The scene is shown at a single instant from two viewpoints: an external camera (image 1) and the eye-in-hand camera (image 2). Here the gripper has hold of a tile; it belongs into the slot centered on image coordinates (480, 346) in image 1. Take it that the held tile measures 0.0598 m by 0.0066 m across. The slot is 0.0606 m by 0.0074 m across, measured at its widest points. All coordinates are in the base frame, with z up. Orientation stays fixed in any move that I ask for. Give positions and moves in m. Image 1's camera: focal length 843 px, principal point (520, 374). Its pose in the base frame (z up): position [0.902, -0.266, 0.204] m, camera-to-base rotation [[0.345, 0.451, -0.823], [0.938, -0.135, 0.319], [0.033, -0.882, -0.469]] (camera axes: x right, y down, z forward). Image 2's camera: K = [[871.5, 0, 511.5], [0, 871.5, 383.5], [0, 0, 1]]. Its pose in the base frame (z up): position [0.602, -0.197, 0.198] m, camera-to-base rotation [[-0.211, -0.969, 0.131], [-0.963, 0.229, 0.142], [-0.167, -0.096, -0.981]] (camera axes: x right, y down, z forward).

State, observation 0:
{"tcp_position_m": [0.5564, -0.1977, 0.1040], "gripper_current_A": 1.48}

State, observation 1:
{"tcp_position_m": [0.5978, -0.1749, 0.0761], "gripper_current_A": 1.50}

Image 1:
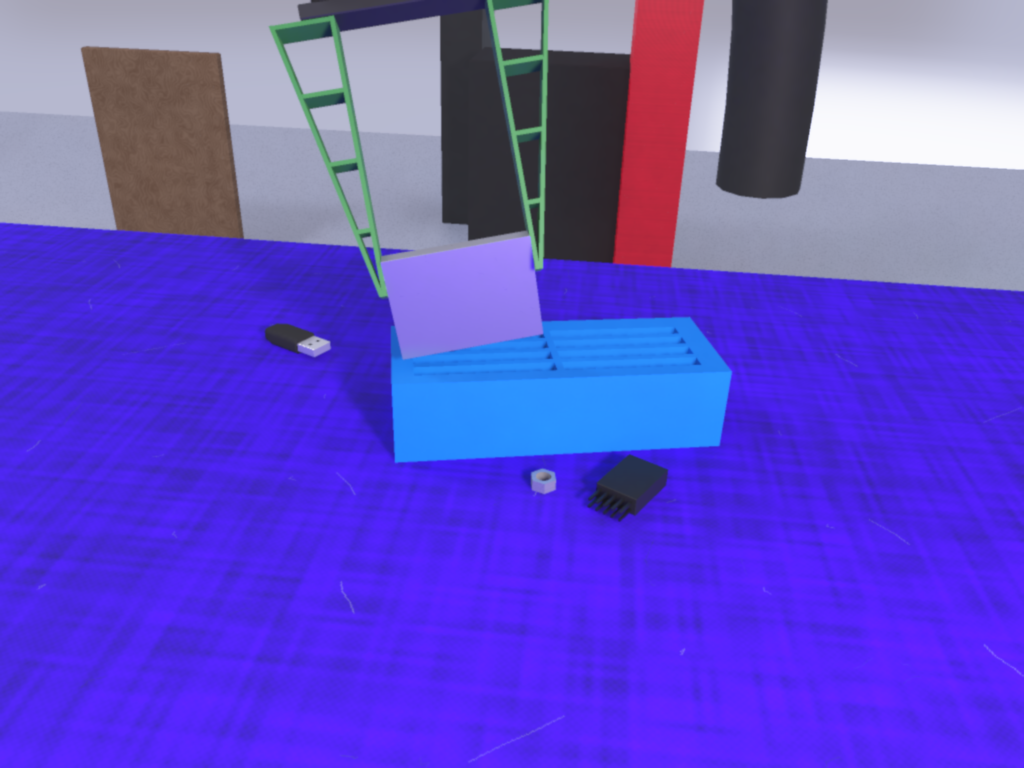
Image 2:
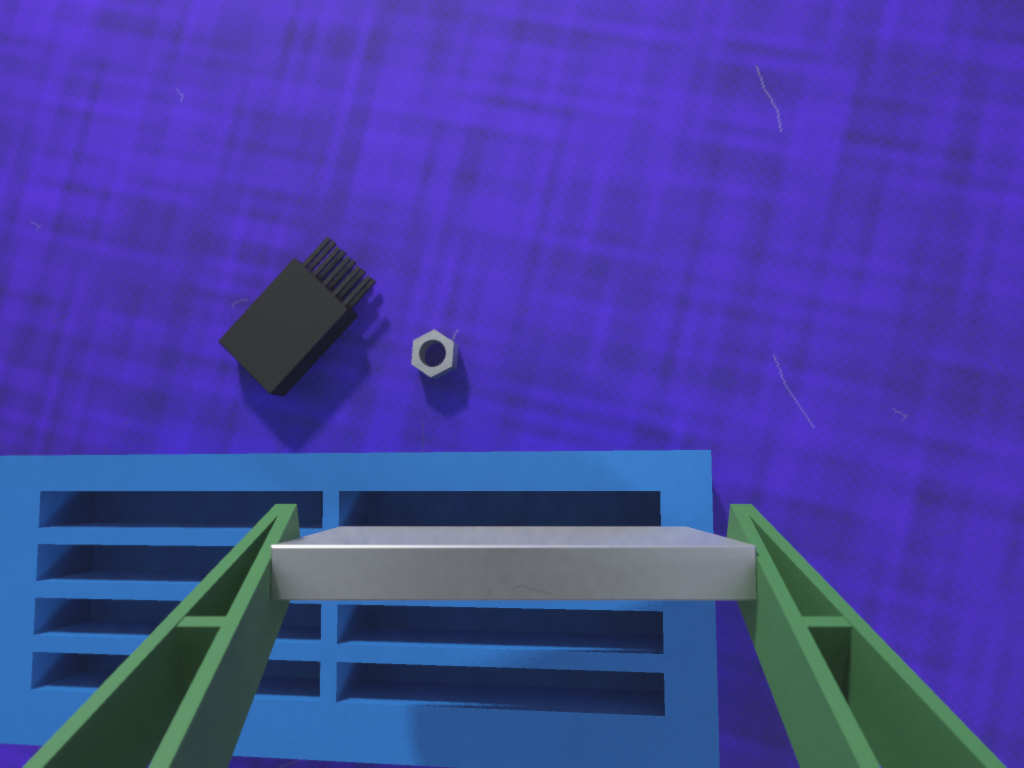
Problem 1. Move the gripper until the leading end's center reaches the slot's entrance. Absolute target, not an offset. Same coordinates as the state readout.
[0.5834, -0.1667, 0.0667]
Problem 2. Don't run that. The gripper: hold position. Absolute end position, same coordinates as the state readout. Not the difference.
[0.5978, -0.1749, 0.0761]
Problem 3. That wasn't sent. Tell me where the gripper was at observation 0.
[0.5564, -0.1977, 0.1040]
